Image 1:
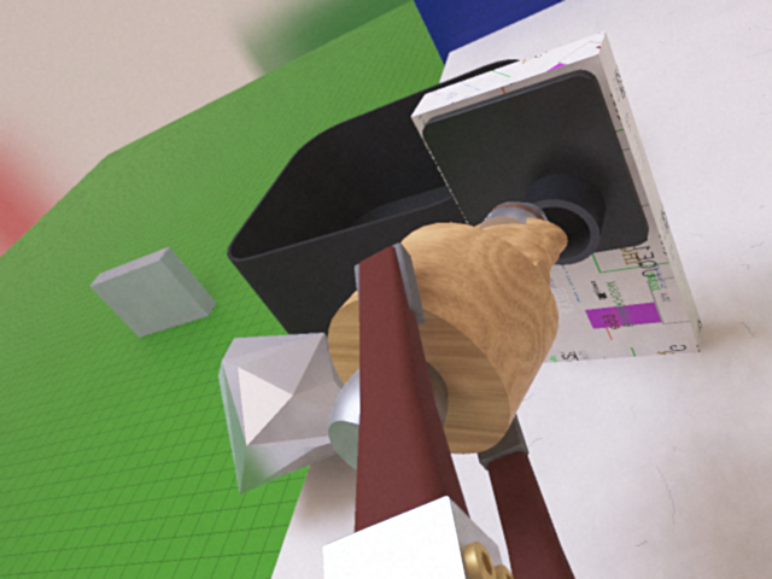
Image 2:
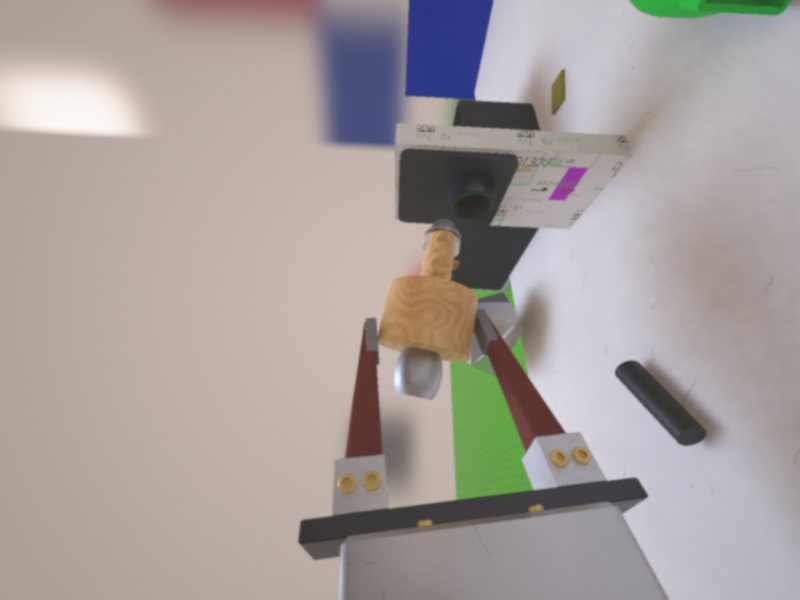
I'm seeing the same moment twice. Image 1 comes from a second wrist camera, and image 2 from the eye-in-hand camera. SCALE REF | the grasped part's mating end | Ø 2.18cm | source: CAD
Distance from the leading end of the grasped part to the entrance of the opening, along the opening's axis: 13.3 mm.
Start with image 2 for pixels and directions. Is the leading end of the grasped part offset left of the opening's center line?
yes

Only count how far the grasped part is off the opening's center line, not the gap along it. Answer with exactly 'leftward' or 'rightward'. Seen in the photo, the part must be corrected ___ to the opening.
rightward

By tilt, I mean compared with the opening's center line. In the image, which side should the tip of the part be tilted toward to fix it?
Left

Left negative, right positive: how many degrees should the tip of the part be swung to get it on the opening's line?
-10°

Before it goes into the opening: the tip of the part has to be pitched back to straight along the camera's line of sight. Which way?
Away from the lens
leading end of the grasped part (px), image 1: (529, 218)
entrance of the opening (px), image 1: (556, 233)
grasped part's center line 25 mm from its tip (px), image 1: (498, 261)
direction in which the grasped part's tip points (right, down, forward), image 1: [0.50, -0.57, 0.65]
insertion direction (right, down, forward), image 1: [0.35, -0.68, 0.65]
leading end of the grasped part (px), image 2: (444, 224)
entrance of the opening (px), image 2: (472, 207)
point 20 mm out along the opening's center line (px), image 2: (473, 234)
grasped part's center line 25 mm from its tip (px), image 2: (438, 261)
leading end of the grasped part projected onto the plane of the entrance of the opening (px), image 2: (444, 206)
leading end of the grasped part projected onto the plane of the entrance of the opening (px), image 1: (537, 194)

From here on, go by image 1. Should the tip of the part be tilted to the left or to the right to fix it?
The tip should be tilted to the left.

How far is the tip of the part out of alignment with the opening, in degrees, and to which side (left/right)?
10 degrees, right

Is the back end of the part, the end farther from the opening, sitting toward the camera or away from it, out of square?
Toward the camera

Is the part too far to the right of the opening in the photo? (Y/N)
N
